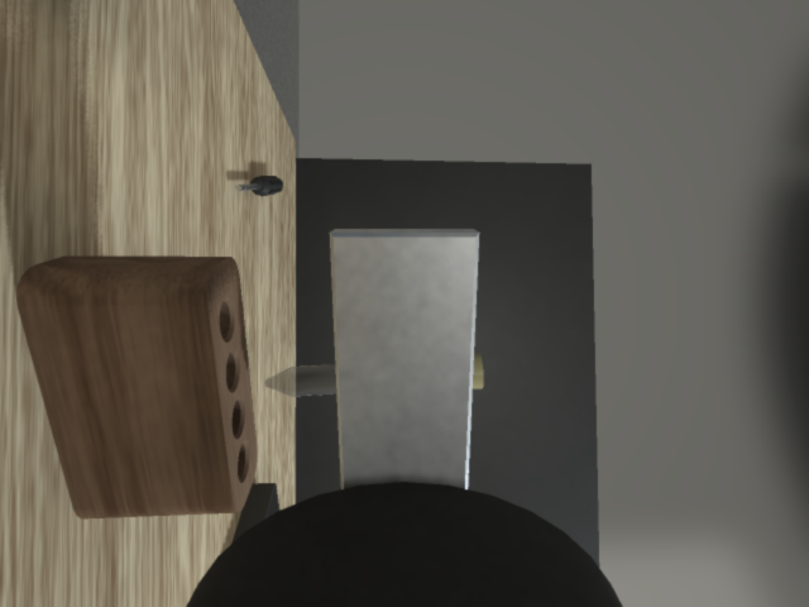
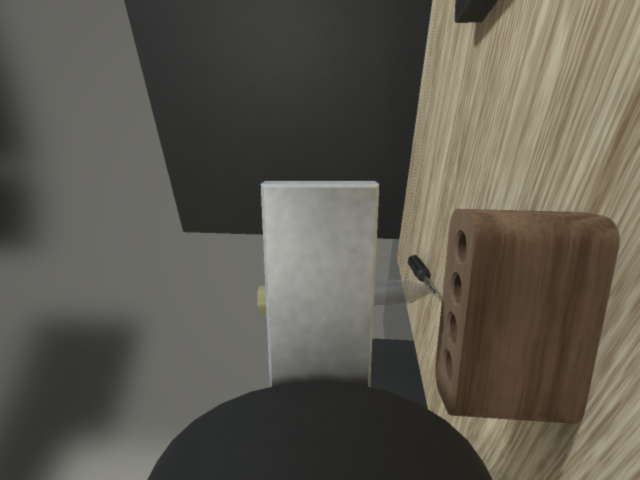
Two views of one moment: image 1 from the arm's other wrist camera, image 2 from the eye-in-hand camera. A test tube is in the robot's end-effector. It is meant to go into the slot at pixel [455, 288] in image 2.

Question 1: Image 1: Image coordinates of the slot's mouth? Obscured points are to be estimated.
[238, 417]
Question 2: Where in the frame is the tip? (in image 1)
[266, 383]
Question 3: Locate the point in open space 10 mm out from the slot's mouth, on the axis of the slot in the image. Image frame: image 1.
[266, 417]
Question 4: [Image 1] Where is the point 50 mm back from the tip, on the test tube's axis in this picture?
[391, 375]
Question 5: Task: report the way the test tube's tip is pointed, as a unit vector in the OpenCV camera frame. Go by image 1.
[-1.00, 0.06, 0.01]
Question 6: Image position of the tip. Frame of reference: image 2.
[430, 290]
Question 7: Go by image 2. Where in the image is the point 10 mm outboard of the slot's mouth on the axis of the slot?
[432, 288]
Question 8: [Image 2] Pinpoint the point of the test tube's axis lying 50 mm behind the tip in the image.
[330, 295]
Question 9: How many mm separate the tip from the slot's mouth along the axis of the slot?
7.1 mm
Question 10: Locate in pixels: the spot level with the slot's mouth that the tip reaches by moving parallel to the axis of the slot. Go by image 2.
[445, 290]
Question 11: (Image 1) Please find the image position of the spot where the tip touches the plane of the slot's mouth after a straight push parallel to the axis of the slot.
[248, 383]
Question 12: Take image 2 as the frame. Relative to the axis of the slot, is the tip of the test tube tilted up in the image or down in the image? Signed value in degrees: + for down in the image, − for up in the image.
-6
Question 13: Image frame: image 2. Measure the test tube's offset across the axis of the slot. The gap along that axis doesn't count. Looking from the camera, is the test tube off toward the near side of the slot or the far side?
Far side
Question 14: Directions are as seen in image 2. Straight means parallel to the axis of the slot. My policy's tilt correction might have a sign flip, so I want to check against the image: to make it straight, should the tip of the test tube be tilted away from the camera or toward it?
The tip should be tilted toward the camera.
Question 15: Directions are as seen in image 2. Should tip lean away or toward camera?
toward
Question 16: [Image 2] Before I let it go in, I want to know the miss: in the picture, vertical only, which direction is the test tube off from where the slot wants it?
Down
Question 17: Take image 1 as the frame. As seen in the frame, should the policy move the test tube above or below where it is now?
Below
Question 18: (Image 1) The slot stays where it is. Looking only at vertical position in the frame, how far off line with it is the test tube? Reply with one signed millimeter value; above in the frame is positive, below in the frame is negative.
+12.7 mm
